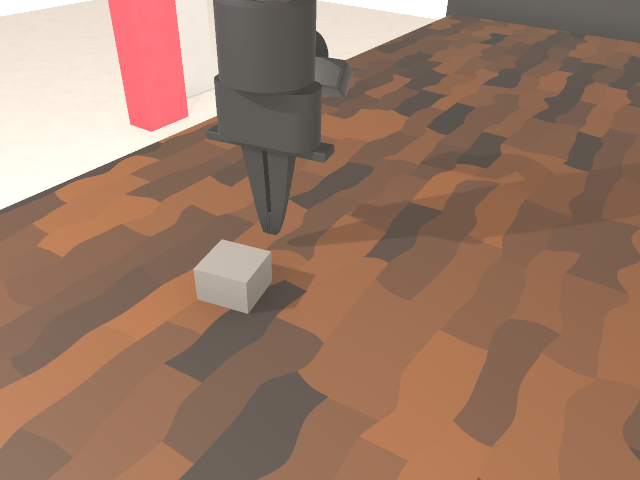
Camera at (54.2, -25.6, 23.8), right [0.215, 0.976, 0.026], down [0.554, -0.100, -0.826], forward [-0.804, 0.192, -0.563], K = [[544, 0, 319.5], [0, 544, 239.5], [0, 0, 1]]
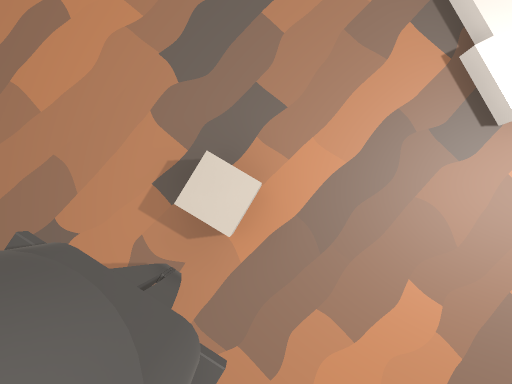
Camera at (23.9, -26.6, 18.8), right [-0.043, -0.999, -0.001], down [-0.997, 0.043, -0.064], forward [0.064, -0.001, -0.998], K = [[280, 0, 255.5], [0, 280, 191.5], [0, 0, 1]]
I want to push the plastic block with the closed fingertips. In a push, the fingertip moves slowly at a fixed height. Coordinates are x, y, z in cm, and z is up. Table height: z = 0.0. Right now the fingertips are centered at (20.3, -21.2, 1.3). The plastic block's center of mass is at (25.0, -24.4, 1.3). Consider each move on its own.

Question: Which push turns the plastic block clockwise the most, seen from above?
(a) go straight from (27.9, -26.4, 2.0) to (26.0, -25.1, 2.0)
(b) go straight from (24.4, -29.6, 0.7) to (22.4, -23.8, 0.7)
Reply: (b)

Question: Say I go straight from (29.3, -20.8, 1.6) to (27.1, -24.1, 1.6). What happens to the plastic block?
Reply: It slides, and turns clockwise by about 20° (seen from above).

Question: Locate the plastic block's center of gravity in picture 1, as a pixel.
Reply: (234, 275)

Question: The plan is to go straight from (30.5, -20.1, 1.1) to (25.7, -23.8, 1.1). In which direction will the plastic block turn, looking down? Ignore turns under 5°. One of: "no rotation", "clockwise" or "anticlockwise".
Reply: no rotation

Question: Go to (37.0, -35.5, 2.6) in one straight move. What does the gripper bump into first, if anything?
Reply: The plastic block

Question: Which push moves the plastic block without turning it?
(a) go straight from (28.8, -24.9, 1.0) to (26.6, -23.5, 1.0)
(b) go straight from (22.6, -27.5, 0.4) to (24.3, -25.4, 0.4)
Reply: (b)

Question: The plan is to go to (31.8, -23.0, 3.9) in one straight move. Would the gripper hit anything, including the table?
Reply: Yes

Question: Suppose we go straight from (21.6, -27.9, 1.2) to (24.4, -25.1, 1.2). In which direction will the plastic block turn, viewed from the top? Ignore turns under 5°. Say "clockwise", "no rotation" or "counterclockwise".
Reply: no rotation

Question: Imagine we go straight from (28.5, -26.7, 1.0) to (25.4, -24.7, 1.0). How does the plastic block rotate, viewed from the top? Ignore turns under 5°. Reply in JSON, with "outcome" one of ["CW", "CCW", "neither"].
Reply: {"outcome": "neither"}

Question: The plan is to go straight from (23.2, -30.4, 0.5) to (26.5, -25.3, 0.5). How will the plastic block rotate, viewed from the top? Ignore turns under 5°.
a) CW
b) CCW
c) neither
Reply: b

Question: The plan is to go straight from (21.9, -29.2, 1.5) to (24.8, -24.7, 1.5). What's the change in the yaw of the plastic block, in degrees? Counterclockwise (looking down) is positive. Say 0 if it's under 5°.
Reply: 0

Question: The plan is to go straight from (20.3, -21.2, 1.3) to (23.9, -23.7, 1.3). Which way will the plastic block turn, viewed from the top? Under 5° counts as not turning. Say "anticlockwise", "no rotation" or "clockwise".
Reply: no rotation
